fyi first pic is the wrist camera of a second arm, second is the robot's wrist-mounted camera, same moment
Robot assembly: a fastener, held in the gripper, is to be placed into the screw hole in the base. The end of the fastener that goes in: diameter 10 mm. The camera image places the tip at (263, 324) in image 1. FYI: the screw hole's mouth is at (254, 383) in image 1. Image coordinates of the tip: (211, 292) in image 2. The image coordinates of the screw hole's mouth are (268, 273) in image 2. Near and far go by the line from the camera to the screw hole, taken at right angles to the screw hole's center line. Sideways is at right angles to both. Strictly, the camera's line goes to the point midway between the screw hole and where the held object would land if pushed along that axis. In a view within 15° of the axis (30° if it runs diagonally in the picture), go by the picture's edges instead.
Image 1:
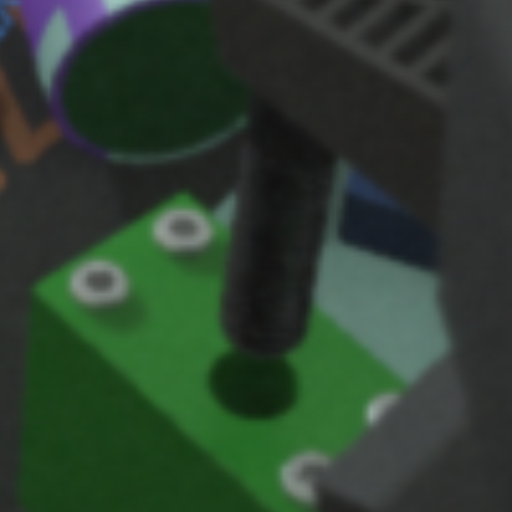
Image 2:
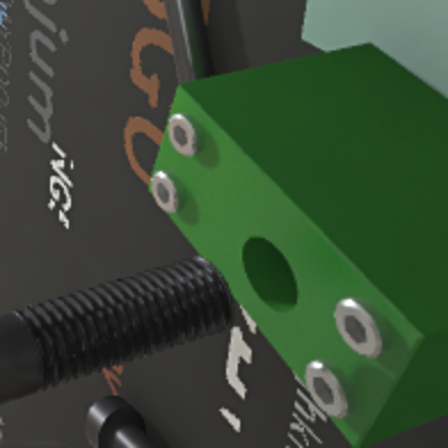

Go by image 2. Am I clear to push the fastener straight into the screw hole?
Yes. It's lined up and straight, so slide it straight in.
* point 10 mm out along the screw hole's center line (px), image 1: (263, 324)
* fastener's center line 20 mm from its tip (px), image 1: (282, 199)
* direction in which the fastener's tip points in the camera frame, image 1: [-0.05, 0.74, 0.67]
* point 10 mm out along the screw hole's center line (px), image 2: (212, 291)
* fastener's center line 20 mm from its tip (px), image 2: (88, 330)
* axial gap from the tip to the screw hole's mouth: 10.0 mm
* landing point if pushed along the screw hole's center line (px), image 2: (268, 274)
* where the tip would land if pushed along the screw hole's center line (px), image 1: (253, 383)
